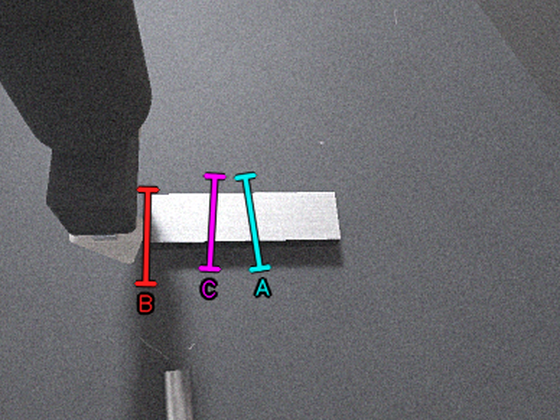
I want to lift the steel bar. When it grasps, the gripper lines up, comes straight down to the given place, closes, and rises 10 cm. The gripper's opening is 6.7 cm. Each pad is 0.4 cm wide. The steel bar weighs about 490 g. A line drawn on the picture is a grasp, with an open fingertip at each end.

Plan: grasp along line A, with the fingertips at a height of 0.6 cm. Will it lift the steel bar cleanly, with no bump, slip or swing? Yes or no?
Yes
